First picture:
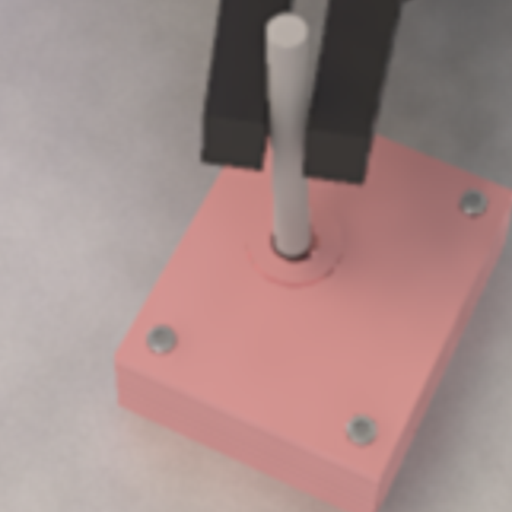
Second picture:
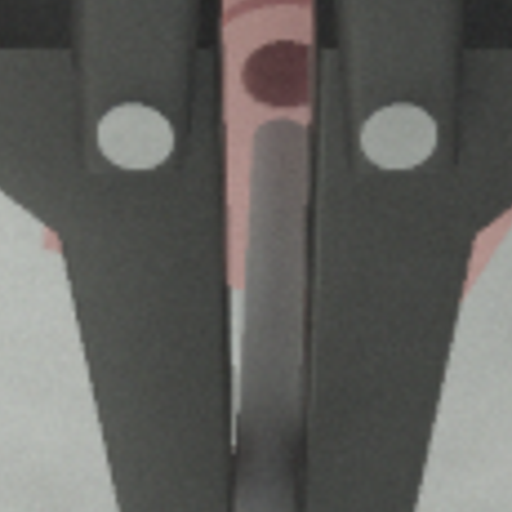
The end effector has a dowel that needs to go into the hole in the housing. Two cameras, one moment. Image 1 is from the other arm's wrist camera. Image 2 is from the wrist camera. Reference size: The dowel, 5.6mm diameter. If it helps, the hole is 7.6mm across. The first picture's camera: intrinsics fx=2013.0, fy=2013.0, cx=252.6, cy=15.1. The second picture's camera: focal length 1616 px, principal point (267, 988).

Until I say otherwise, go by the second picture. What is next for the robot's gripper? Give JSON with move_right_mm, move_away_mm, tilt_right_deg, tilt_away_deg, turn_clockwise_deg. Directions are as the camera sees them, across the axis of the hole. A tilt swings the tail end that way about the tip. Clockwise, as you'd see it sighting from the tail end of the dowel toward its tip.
{"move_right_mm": 0.3, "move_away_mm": -2.7, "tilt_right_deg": 3, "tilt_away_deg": 1, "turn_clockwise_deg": 0}
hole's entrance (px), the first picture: (294, 240)
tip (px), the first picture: (292, 240)
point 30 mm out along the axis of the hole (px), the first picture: (301, 140)
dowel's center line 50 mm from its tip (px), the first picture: (287, 56)
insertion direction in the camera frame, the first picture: [-0.01, 0.59, 0.81]
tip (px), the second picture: (282, 142)
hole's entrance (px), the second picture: (285, 77)
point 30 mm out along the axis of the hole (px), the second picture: (286, 368)
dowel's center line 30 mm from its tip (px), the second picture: (268, 431)
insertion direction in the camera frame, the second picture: [0.00, -0.97, 0.25]
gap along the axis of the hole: 4.5 mm
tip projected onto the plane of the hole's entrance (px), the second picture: (282, 100)
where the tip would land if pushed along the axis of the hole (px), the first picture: (291, 254)
